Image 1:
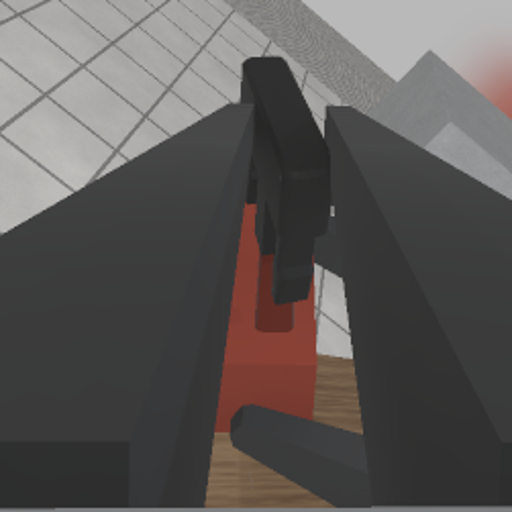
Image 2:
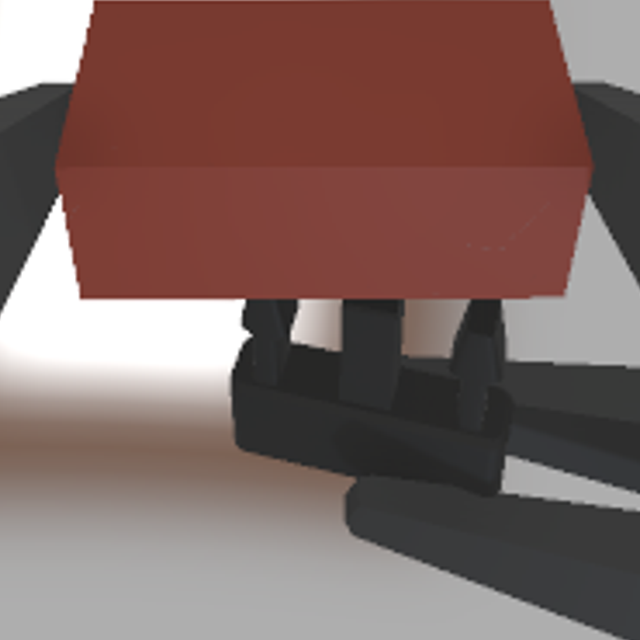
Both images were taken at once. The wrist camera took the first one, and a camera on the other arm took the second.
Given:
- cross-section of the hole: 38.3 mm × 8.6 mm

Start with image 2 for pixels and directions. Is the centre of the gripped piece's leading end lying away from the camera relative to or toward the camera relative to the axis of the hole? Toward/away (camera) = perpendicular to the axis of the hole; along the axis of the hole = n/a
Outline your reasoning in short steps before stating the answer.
Image 2: leading end at [374, 289], hole at [342, 239]
Image 1: leading end at [273, 242], hole at [276, 263]
Let g be the gap along the axis, d the offset away from image 2's camera, and s the offset to the right in image 2
s ≈ 4.4 mm
In image 2 it looks 6.3 mm out along the axis: 0.64 g - 0.77 d + 0.02 s = 6.3
In image 1 it looks -0.8 mm across the axis (right is positive): -1.0 d + 0.07 s = -0.8
Solving: g = 11.0 mm, d = 1.1 mm
Answer: away

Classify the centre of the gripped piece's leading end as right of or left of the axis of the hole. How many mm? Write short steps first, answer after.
Leading end at [374, 289], hole at [342, 239]
Gap along the axis ≈ 11.2 mm
Pushed straight in, it lands at [377, 234]
Its miss has a component of 34.2 px right
Scale that way ≈ 7.84 px/mm
Offset = 34.2 / 7.84 = 4.4 mm
Answer: 4.4 mm right

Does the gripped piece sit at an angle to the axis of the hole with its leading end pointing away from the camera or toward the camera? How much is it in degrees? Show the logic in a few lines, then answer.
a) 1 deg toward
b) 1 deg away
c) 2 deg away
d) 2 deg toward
Leading end at [374, 289]
30 mm back along its center line: [369, 422]
If it were straight, that would be at [366, 415]
The difference has a component of 7.0 px toward the camera
At about 6.15 px/mm, that's 7.0 / 6.15 = 1.1 mm
Its back end leans asin(1.1 / 30) = 2° that way, so its leading end points away from the camera
Answer: c

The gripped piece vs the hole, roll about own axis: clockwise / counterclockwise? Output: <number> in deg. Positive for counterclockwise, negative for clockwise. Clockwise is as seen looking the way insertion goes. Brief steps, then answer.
Across its leading end, its midline runs from [255, 265] to [498, 314]
Matched to the hole, that would run from [249, 291] to [497, 288]
So it's rolled about 15° counterclockwise
Answer: 15

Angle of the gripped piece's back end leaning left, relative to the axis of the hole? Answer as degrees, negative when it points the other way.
-1

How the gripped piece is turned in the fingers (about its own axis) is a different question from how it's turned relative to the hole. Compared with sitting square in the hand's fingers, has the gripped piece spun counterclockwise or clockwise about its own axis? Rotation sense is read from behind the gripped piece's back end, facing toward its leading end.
counterclockwise

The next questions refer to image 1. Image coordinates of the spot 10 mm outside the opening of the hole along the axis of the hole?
[277, 232]

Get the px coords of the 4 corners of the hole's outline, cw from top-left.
[261, 206], [294, 207], [294, 332], [254, 331]

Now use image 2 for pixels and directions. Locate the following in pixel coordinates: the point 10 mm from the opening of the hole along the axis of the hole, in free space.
[341, 289]

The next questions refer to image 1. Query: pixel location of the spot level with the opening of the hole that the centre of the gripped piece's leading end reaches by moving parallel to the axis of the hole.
[272, 277]
